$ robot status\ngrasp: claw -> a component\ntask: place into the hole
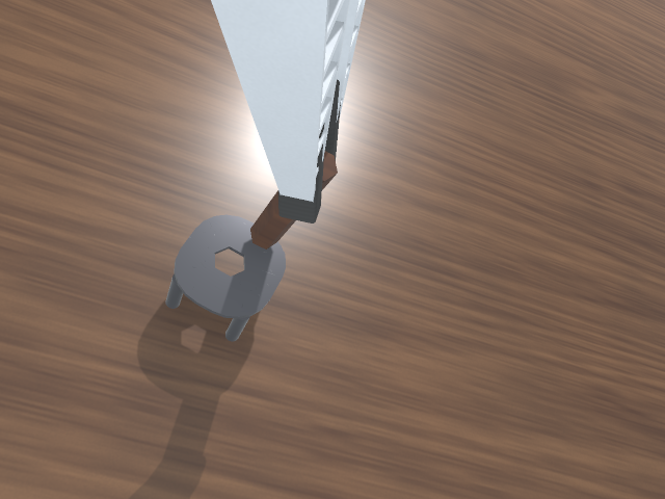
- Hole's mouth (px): (230, 261)
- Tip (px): (263, 235)
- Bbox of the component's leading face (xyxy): [250, 222, 277, 248]
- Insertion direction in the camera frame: [-0.35, 0.52, 0.78]
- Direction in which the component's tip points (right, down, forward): [-0.40, 0.35, 0.85]
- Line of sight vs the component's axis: 28.6°
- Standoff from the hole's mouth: 3.1 mm
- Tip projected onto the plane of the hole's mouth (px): (261, 240)
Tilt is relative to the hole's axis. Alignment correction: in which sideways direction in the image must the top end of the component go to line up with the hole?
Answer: Left
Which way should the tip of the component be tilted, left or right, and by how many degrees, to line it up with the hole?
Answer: Right, 5.7 degrees
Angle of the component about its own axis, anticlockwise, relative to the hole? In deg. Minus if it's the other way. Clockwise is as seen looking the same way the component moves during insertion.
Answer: 8.3
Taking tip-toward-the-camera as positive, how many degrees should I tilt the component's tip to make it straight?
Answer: 8.6 degrees
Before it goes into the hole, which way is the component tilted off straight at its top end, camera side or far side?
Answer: Camera side
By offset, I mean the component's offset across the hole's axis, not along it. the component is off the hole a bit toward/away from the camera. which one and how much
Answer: away, 14.0 mm
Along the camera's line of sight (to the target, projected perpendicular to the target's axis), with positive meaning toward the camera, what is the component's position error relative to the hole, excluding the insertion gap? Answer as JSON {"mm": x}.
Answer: {"mm": -14.0}
